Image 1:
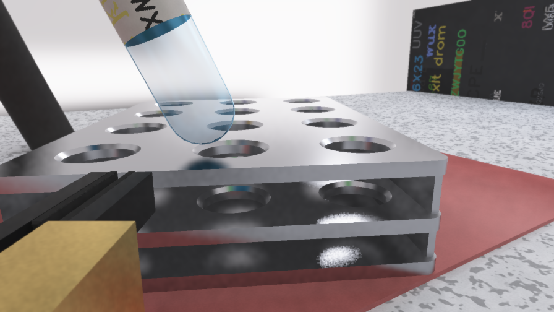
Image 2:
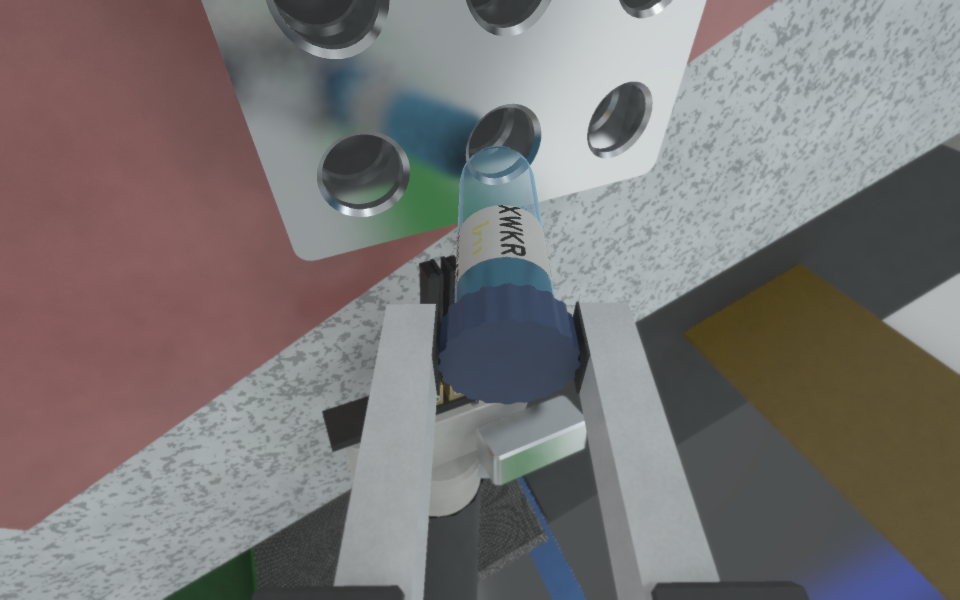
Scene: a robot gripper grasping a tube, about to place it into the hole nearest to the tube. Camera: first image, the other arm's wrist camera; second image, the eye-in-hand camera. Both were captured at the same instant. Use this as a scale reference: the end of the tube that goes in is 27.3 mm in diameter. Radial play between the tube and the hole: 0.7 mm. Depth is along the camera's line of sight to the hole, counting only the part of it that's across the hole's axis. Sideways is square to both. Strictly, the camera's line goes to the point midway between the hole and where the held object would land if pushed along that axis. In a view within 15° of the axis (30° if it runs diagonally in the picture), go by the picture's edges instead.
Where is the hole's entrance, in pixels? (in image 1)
[231, 147]
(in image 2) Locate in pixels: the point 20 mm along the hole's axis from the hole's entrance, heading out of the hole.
[529, 171]
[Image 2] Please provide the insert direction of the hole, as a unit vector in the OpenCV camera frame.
[-0.41, -0.65, 0.63]
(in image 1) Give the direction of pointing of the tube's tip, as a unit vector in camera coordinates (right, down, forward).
[0.42, 0.86, 0.28]
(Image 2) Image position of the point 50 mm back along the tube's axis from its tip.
[501, 249]
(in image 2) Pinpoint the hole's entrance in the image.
[504, 146]
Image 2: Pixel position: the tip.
[495, 166]
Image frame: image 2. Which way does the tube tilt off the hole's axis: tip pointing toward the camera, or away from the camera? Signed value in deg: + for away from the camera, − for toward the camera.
16
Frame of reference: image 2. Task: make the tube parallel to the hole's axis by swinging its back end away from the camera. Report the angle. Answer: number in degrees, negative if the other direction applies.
16
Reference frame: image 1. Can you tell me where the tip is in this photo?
[216, 140]
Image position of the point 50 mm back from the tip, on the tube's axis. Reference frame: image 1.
[153, 21]
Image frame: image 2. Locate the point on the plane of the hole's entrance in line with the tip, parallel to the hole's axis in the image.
[490, 161]
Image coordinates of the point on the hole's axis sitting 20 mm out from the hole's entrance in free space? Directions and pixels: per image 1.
[229, 100]
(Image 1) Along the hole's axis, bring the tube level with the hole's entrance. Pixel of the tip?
[217, 151]
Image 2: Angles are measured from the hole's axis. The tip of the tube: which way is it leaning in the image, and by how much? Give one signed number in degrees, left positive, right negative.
-18°
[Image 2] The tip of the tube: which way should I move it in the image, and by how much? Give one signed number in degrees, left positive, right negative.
18°
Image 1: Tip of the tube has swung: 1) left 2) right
2
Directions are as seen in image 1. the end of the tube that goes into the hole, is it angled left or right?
right
